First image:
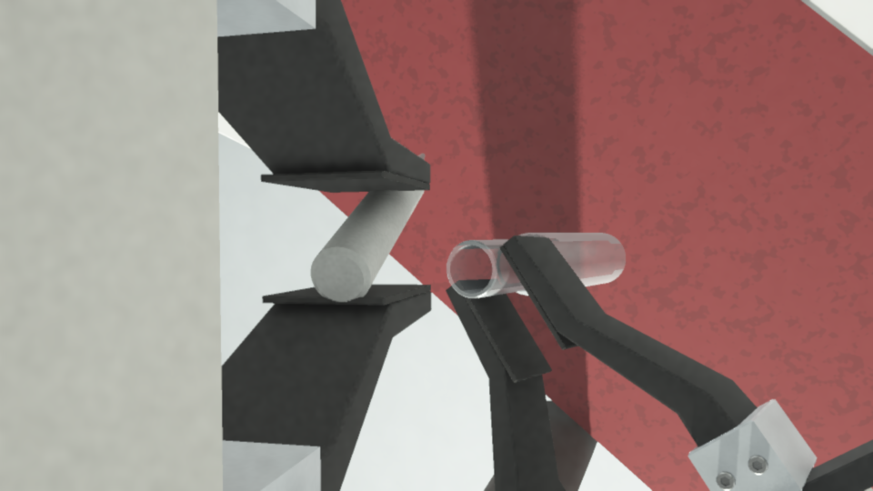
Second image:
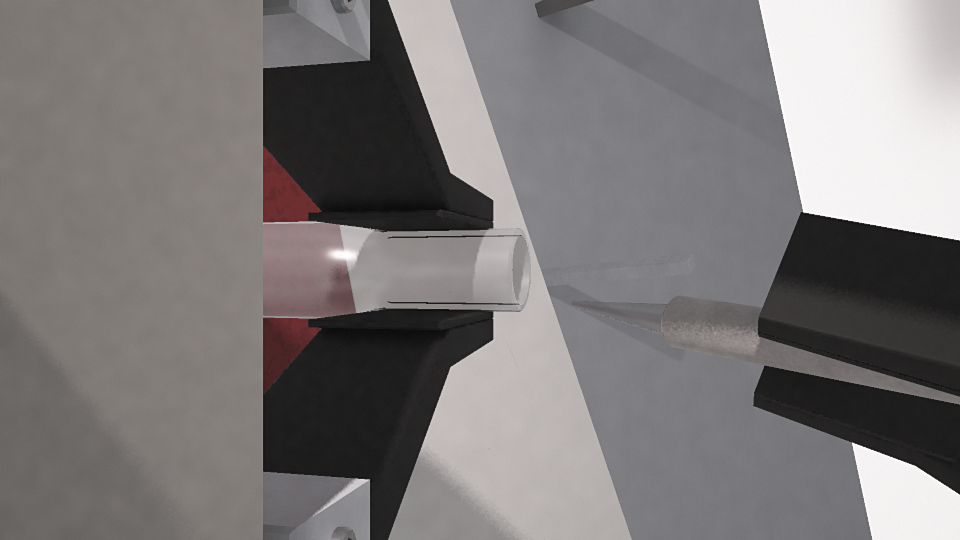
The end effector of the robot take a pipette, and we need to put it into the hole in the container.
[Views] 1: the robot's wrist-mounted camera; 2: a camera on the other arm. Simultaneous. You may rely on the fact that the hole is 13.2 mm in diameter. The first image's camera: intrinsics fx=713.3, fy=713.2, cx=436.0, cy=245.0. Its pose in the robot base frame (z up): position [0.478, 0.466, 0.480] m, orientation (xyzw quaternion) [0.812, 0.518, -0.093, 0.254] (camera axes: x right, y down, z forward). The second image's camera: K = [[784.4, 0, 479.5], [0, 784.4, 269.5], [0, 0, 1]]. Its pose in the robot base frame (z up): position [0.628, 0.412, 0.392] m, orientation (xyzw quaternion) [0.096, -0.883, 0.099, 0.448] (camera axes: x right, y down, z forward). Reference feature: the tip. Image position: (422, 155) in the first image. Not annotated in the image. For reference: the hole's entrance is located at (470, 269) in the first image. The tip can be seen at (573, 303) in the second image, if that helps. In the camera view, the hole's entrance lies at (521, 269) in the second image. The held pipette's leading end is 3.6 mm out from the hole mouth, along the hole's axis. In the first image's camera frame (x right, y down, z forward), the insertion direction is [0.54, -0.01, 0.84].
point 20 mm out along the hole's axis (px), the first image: (430, 272)
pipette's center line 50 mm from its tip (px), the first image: (383, 213)
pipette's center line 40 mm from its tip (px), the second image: (734, 331)
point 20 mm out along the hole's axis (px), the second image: (628, 269)
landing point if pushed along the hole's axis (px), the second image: (557, 303)
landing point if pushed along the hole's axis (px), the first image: (429, 156)
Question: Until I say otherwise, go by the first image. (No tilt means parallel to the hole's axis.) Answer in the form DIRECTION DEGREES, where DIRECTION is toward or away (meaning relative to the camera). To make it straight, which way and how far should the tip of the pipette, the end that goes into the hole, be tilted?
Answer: toward 24
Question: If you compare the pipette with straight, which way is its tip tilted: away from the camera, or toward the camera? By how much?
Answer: Away from the camera, 24 degrees
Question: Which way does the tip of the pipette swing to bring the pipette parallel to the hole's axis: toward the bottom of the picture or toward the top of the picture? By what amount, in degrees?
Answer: down, 19°
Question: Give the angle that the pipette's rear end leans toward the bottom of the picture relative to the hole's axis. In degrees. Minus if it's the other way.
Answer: 19
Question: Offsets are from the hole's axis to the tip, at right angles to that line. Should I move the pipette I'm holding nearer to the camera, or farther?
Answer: I should move it nearer.
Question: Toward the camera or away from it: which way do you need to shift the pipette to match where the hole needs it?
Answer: Toward
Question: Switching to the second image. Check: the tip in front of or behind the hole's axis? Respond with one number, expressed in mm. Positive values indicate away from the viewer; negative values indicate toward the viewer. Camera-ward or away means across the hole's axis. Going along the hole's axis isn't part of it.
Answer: 33.2
